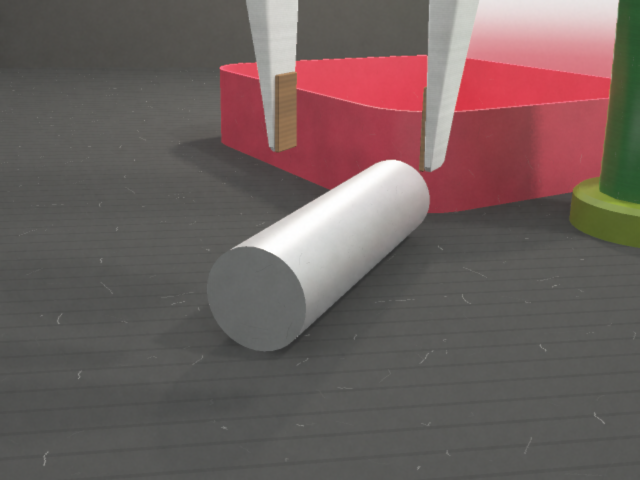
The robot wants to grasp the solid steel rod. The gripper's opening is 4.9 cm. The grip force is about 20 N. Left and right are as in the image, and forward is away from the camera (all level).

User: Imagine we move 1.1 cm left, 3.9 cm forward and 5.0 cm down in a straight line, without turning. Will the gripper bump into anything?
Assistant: Yes.
